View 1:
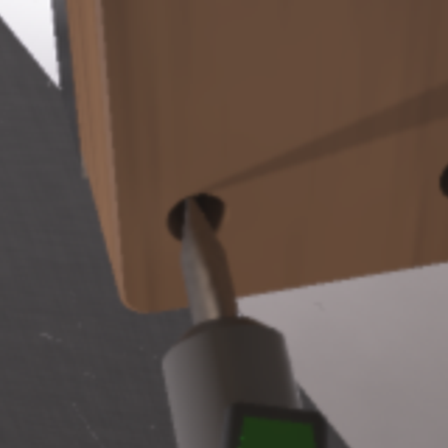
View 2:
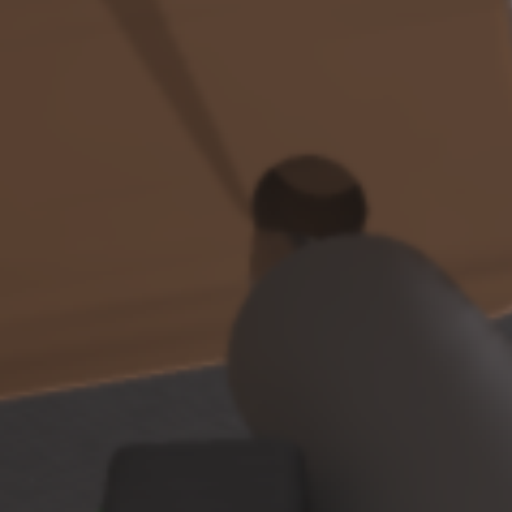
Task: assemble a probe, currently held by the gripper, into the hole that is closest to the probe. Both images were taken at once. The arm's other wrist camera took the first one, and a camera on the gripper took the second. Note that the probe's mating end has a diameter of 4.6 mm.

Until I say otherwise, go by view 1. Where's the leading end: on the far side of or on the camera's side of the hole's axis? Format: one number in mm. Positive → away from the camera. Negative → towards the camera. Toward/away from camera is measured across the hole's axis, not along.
-3
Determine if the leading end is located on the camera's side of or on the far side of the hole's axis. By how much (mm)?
camera's side, 3 mm
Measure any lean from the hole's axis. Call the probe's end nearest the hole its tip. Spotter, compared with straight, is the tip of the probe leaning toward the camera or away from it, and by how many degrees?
Toward the camera, 19°
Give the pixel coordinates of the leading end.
(190, 198)
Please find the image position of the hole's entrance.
(197, 218)
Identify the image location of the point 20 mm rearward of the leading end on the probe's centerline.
(229, 378)
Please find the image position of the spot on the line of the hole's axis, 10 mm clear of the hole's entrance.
(220, 282)
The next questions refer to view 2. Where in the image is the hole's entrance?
(309, 209)
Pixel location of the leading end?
(258, 232)
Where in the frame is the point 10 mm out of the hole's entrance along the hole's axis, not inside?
(295, 281)
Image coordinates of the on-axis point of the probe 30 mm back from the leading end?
(432, 462)
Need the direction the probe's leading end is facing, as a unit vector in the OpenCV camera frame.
[-0.34, -0.30, 0.89]
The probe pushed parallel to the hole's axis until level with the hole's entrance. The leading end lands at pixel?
(259, 231)
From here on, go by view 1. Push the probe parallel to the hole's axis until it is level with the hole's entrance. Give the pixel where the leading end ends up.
(189, 197)
